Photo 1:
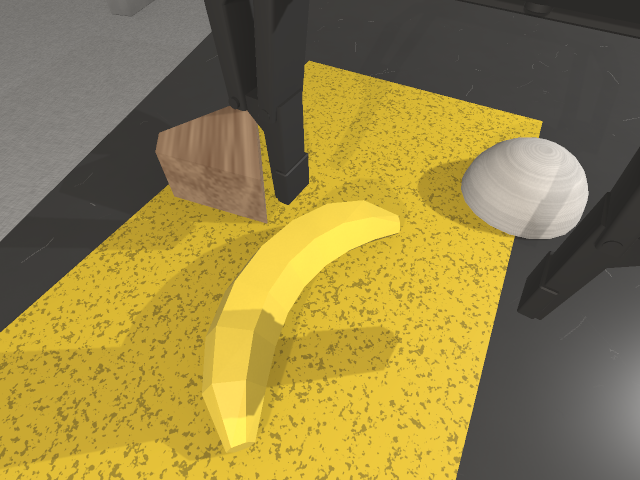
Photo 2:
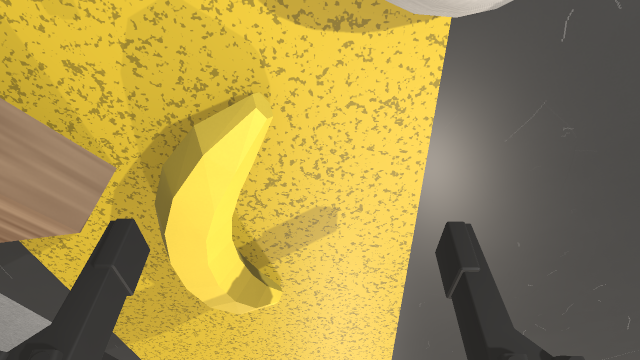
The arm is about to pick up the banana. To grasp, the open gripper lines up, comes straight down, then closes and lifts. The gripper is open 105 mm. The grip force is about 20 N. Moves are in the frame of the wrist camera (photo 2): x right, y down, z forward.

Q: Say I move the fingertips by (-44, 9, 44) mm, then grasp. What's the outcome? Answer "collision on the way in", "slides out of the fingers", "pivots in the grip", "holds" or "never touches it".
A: holds

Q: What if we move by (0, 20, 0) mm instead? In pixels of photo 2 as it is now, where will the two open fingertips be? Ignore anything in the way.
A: (143, 289) and (440, 292)

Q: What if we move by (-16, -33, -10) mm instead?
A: (81, 137) and (400, 140)

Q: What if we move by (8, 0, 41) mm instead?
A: (202, 222) and (430, 224)

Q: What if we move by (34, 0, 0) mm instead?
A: (239, 234) and (535, 237)
